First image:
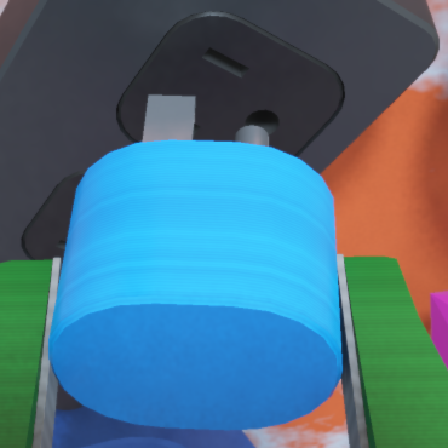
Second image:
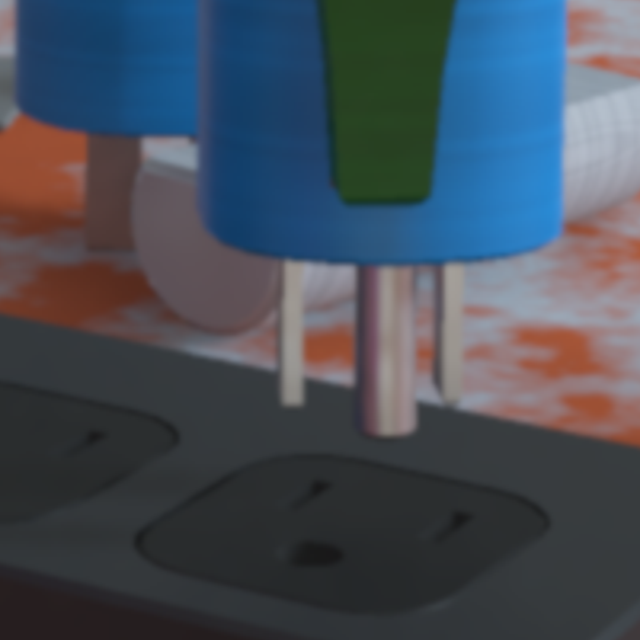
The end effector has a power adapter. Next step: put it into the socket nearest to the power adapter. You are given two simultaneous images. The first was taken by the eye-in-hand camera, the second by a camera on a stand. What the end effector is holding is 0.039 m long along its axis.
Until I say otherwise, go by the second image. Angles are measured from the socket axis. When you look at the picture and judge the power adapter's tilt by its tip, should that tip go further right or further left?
The tip should go further left.
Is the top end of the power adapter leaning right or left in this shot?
Left.
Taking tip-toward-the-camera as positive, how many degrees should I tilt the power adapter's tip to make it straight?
-5 degrees
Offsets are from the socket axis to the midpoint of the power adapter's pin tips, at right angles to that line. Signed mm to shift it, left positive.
2.0 mm
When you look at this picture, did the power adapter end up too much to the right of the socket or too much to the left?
right
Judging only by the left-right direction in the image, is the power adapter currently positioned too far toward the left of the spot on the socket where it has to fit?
No
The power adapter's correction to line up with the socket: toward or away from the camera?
Toward
